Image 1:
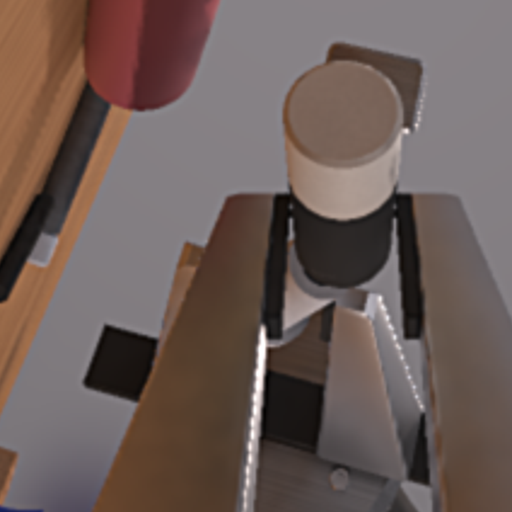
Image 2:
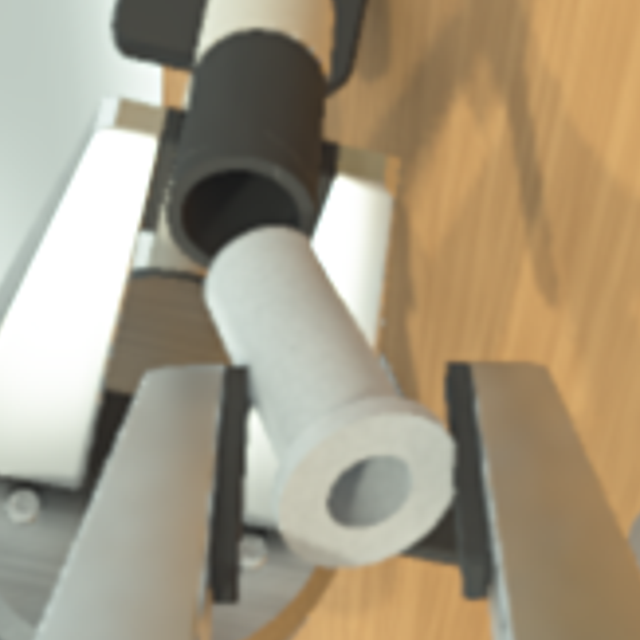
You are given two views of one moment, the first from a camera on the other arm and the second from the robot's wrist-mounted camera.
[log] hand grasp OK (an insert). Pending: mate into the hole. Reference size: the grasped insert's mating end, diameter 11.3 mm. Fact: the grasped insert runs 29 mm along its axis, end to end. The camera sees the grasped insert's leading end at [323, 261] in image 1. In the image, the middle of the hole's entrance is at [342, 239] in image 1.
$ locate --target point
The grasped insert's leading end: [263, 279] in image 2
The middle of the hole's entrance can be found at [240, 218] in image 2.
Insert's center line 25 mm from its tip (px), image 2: [354, 461]
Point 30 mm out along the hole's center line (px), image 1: [342, 310]

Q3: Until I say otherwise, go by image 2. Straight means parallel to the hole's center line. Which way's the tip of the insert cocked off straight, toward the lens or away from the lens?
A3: Away

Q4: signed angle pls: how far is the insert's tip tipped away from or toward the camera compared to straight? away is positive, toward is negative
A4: +6°
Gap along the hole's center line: 7.5 mm

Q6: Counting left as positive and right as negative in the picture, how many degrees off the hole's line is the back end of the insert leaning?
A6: -21°

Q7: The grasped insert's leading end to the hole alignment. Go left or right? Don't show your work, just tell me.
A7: Left

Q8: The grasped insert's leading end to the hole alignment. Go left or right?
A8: Left
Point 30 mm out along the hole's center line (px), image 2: [205, 449]
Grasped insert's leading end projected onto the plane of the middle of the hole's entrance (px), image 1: [322, 242]
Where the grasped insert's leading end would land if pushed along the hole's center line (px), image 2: [270, 228]

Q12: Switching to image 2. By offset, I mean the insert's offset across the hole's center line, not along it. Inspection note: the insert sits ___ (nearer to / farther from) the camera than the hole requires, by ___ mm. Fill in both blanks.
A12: Farther from, 0.7 mm
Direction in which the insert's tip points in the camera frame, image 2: [-0.33, -0.39, 0.86]
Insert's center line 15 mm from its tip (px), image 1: [292, 283]
